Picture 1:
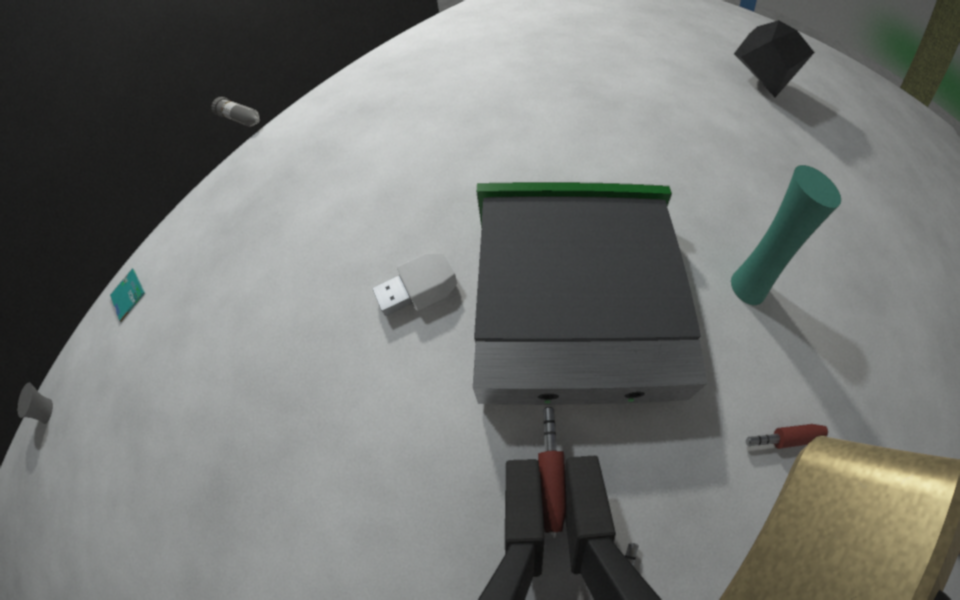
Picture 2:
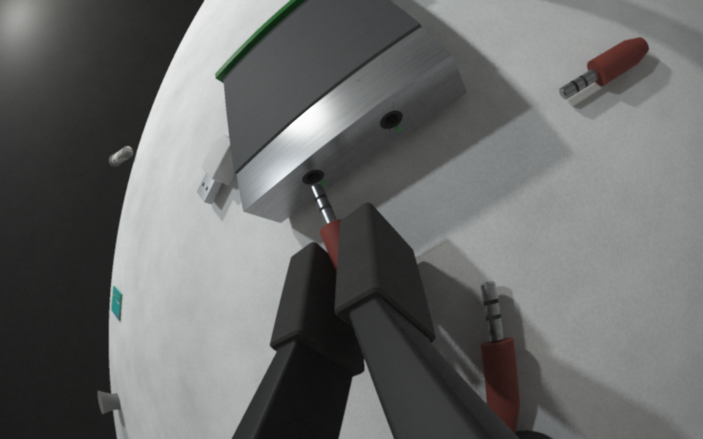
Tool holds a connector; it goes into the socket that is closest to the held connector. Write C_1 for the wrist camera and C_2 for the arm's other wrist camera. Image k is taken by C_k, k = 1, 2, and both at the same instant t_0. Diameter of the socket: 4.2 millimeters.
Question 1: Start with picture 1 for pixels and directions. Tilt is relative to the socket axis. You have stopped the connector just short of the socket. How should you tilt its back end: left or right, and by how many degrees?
Left, 3°
